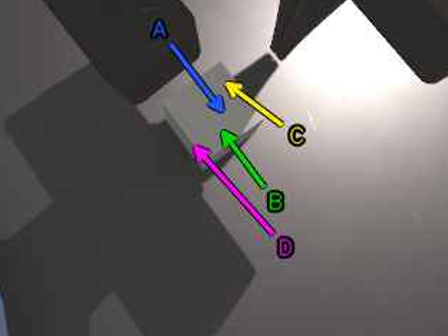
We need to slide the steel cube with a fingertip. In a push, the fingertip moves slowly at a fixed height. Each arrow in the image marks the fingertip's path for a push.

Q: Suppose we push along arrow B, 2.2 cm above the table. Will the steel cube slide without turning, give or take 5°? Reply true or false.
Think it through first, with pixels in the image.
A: The push goes from [263, 186] to [223, 132].
In the image, it goes mostly up.
The center of mass is at [211, 118].
The push's line passes through the center of mass.
Pushing up, through the center of mass, slides it with almost no turn.
Answer: true
